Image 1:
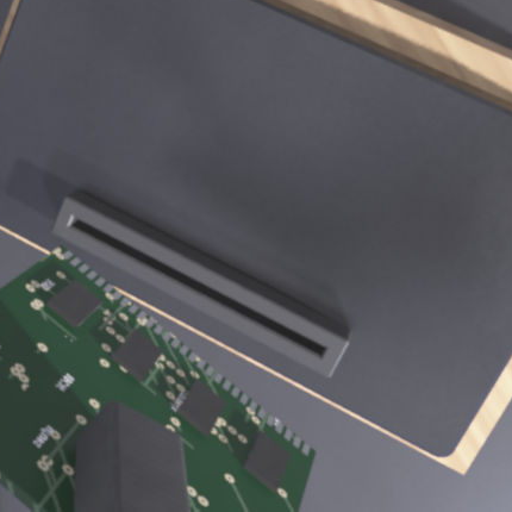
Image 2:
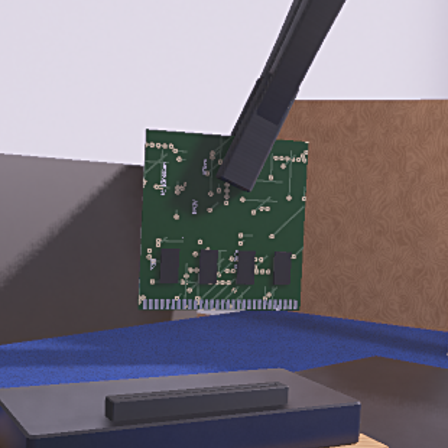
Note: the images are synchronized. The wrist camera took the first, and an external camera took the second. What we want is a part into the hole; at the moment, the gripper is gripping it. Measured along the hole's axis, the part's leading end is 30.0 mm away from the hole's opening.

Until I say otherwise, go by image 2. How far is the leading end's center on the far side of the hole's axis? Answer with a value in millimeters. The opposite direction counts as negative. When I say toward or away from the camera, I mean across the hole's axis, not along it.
+2.2
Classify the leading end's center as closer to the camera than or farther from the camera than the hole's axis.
farther
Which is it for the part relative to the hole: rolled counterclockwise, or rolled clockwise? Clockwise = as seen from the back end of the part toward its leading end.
clockwise
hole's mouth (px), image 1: [193, 285]
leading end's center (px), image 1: [184, 348]
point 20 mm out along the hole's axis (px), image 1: [168, 314]
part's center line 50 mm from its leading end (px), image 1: [95, 471]
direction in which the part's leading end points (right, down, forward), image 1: [0.33, -0.21, 0.92]
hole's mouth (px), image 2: [201, 390]
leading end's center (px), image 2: [221, 310]
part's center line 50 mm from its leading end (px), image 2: [227, 176]
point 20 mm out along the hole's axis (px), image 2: [204, 337]
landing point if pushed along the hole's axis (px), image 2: [217, 389]
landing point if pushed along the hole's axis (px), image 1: [219, 299]
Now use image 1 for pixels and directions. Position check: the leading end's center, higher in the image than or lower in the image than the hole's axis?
lower
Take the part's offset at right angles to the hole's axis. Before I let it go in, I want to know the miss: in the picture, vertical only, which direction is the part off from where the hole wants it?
Down
